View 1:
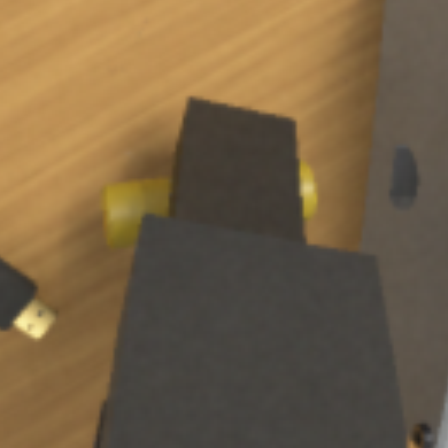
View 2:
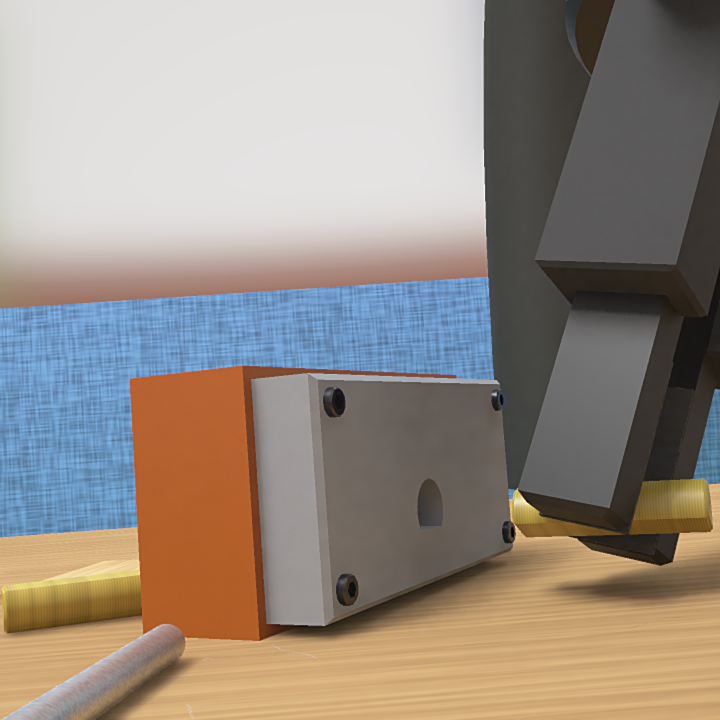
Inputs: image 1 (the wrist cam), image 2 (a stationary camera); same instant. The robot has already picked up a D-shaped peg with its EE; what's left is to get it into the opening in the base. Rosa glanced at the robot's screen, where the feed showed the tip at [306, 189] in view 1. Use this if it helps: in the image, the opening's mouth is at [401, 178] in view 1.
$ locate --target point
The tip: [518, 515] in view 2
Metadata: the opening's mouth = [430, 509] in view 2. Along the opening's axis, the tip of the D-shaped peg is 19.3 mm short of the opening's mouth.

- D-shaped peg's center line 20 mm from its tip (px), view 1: [205, 204]
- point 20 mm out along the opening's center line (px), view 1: [307, 181]
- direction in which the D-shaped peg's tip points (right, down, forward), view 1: [0.96, -0.11, 0.27]
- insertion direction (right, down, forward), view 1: [0.96, 0.00, 0.29]
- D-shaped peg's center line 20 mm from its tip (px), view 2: [613, 512]
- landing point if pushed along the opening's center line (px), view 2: [435, 517]
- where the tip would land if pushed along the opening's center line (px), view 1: [395, 186]

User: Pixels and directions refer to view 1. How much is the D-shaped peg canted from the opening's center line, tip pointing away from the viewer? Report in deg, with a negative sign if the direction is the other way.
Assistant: -1.9

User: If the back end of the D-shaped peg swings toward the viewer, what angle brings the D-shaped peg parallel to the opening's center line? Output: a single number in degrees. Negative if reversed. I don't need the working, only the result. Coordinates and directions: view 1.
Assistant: +1.9

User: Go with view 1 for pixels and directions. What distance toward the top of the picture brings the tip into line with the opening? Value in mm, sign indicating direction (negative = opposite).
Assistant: +2

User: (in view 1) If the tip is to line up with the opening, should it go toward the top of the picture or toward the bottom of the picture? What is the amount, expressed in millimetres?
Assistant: 2 mm up

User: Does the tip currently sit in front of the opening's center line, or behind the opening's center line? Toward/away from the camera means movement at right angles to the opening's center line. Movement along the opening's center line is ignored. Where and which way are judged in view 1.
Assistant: behind

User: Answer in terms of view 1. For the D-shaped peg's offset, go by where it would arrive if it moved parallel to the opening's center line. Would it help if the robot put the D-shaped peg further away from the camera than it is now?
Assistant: No

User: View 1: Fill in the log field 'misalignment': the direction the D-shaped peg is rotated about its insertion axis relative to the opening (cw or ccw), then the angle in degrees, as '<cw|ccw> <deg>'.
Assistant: cw 23.5

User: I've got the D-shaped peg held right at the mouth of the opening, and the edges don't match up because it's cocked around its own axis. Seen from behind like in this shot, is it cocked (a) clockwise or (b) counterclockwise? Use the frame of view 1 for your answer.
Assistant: a
